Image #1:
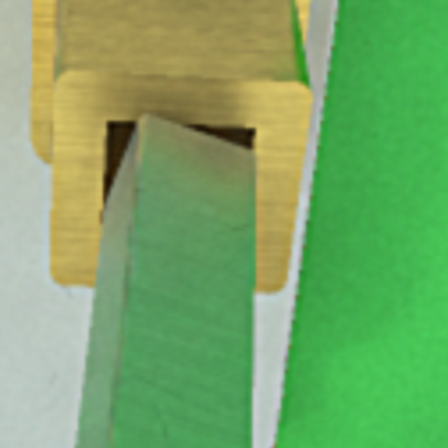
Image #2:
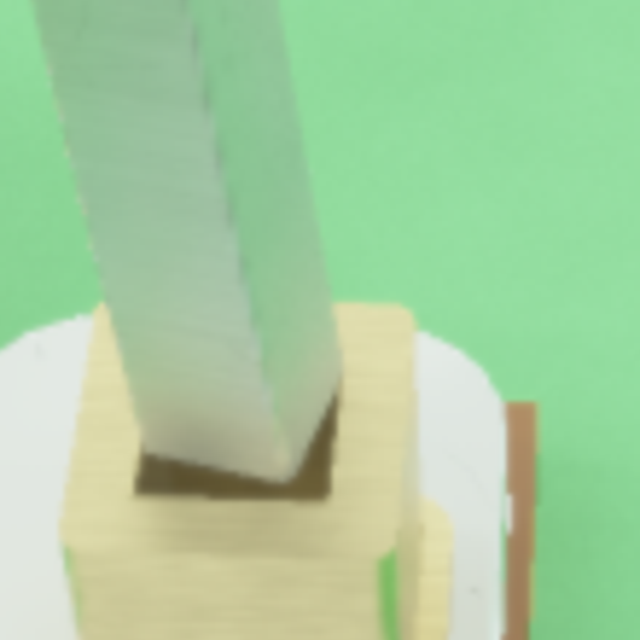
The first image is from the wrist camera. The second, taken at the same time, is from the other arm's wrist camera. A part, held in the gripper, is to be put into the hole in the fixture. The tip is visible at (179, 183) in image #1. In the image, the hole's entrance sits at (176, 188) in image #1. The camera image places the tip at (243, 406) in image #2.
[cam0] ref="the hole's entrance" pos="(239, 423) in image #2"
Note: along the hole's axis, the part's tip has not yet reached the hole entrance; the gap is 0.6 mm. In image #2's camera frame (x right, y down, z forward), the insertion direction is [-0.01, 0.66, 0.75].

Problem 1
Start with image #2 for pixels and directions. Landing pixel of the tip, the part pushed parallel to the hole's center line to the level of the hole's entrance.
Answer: (244, 412)
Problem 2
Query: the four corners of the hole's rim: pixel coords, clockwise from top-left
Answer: (154, 347), (344, 353), (329, 502), (132, 496)
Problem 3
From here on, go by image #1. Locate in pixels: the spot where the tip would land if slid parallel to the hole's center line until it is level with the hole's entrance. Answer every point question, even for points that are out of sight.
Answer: (179, 179)
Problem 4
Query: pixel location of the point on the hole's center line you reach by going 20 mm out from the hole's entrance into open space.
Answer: (186, 339)
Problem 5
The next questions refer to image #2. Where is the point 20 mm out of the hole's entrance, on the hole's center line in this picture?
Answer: (216, 195)
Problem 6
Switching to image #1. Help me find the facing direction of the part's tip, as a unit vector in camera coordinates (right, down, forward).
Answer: [0.03, -0.71, 0.70]
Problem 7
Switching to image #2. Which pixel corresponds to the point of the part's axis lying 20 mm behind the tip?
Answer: (194, 176)
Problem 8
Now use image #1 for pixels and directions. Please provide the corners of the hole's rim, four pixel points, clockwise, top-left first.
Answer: (106, 120), (256, 127), (241, 252), (100, 246)
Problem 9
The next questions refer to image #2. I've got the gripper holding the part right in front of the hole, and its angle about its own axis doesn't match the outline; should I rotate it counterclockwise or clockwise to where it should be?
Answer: Rotate it 16° counterclockwise.
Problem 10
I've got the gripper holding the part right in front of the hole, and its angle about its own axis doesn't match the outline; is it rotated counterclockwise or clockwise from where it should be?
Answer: It's rotated 16° clockwise from where it should be.
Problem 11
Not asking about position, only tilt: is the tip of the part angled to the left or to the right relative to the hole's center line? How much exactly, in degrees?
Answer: Right, 4 degrees
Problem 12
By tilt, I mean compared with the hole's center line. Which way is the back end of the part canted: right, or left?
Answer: It's canted left.
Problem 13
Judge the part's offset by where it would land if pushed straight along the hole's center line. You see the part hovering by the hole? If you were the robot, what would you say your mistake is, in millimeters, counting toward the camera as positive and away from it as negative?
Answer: -1 mm
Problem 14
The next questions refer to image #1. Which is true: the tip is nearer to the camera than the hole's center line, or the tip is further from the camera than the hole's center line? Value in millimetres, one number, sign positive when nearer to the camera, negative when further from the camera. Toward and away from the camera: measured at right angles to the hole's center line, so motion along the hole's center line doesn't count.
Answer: +1
